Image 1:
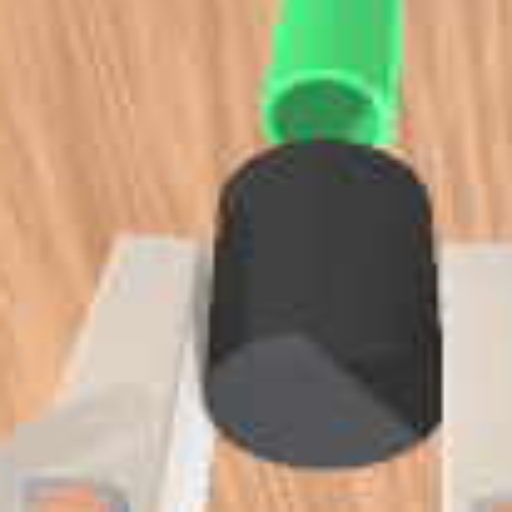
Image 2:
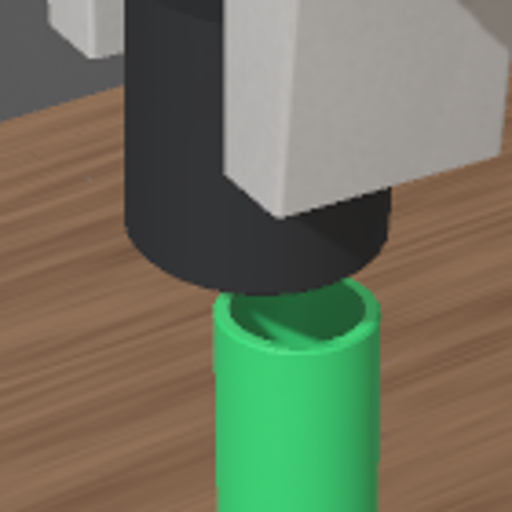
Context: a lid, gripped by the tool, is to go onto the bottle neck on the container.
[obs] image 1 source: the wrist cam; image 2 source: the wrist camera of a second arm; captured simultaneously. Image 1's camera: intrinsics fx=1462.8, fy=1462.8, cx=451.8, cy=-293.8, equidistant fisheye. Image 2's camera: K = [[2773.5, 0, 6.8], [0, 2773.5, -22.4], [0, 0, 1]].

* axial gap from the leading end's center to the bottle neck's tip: 0.8 cm
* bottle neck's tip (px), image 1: [326, 121]
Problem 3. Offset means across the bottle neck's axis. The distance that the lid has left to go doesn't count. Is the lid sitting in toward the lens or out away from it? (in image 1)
out
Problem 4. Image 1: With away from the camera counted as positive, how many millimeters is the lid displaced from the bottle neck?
4 mm
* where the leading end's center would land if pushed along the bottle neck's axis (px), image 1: [331, 149]
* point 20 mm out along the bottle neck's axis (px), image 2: [296, 65]
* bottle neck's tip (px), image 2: [297, 307]
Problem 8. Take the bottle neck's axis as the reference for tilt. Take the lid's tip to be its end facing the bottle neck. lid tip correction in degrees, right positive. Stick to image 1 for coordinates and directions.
4
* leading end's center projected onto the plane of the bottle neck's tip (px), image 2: [257, 322]
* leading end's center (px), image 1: [324, 213]
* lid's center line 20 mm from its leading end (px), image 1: [325, 390]
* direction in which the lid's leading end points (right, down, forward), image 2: [0.02, 0.88, 0.47]
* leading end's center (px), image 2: [256, 222]
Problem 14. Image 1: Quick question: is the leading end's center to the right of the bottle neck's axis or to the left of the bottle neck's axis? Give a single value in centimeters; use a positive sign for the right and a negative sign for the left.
0.1
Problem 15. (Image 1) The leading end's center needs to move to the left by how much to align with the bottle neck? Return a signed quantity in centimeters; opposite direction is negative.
0.1
